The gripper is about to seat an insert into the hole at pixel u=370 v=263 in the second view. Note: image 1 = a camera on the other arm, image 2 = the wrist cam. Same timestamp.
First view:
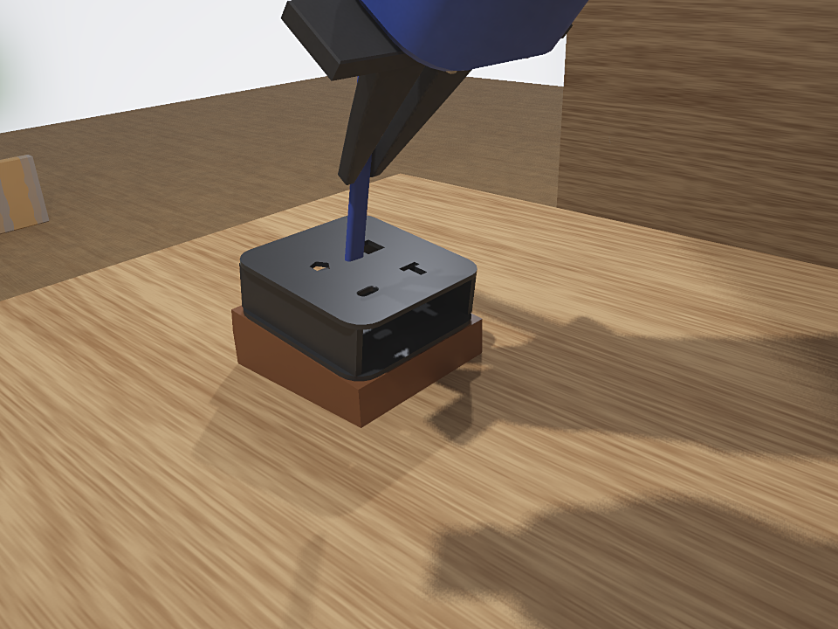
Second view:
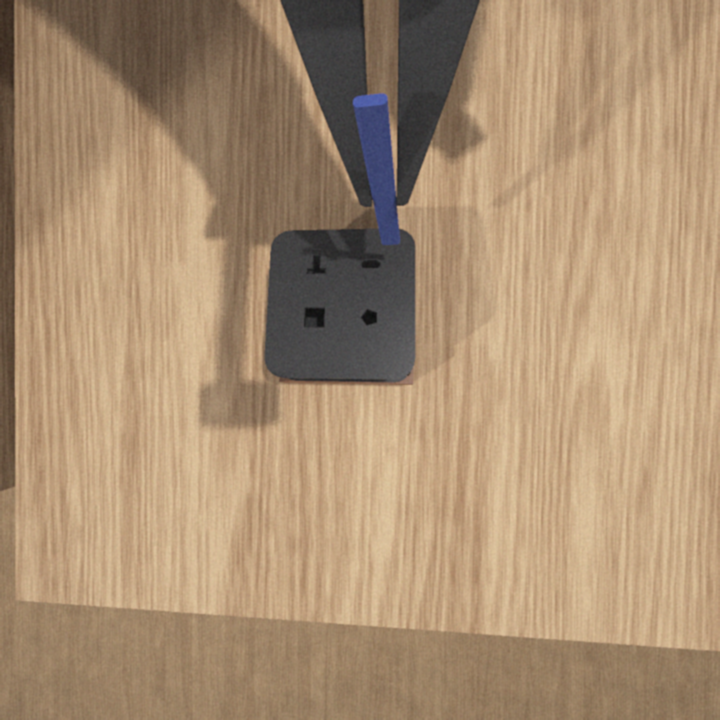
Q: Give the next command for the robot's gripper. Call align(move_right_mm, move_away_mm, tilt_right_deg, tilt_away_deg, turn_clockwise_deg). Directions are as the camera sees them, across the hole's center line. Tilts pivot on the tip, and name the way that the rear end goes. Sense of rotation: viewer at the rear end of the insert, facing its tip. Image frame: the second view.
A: align(-10.2, -1.3, 4, 0, 0)
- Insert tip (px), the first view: [354, 258]
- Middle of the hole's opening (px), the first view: [367, 291]
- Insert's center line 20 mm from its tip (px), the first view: [358, 205]
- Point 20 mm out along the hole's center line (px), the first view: [369, 244]
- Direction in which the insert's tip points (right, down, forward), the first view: [-0.11, 0.87, 0.47]
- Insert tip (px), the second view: [390, 241]
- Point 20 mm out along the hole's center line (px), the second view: [367, 245]
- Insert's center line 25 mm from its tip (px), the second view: [386, 209]
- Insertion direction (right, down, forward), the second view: [0.08, 0.12, 0.99]
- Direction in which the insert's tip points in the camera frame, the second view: [0.14, 0.12, 0.98]
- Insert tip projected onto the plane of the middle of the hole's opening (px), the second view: [390, 259]
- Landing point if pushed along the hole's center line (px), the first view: [352, 301]
